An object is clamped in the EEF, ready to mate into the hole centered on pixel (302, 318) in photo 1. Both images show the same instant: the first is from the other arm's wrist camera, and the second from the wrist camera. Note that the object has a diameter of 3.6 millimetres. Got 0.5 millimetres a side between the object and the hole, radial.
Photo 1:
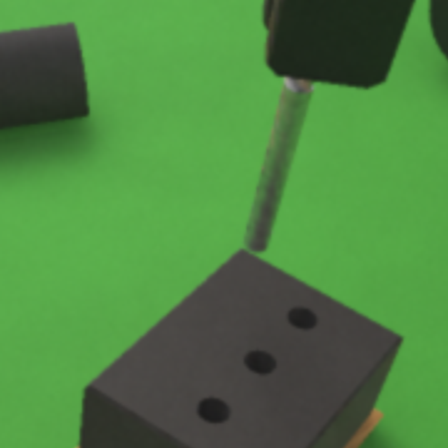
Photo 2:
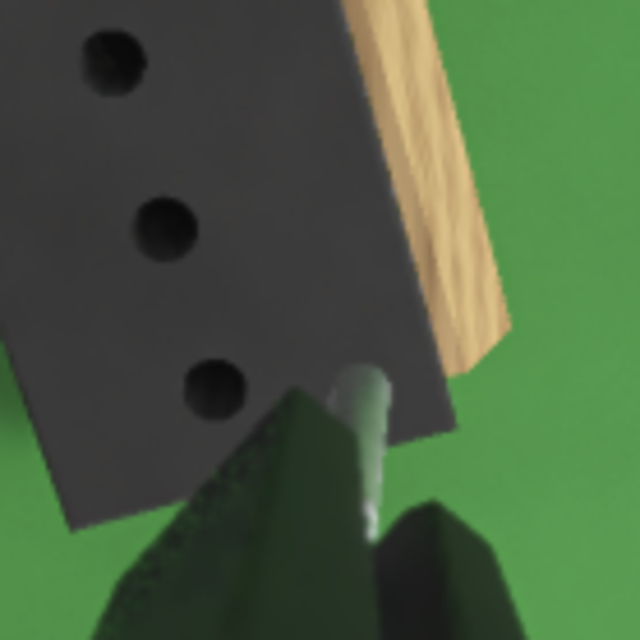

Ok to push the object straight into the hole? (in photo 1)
No. Tilt the object's back end 5° away from the viewer, pivoting on its leading end. Shift the object 9.2 mm to the right and 3.8 mm toward the viewer. Then slide it straight in.
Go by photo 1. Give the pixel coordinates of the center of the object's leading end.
(255, 245)
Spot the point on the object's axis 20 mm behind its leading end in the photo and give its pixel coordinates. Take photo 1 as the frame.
(287, 125)
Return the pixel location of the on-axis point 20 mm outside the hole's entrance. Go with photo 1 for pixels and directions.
(339, 201)
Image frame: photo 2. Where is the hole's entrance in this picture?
(215, 390)
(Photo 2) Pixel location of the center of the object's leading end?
(361, 388)
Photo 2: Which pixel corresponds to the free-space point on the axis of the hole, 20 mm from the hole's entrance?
(199, 498)
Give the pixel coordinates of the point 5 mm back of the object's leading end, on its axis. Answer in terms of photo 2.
(358, 409)
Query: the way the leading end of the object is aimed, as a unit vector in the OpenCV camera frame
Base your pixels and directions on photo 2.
[0.07, -0.36, 0.93]
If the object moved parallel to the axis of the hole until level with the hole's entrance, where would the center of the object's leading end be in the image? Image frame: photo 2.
(358, 355)
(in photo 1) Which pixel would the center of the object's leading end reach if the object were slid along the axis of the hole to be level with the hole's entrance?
(245, 284)
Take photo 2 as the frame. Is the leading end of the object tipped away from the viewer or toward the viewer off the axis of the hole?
away
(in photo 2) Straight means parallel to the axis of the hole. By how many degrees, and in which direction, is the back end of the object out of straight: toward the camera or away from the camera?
3°, toward the camera
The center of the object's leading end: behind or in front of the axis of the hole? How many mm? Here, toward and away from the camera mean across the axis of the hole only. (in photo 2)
in front, 2.7 mm
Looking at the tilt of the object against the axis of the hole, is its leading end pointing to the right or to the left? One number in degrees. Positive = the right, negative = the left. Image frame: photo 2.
4
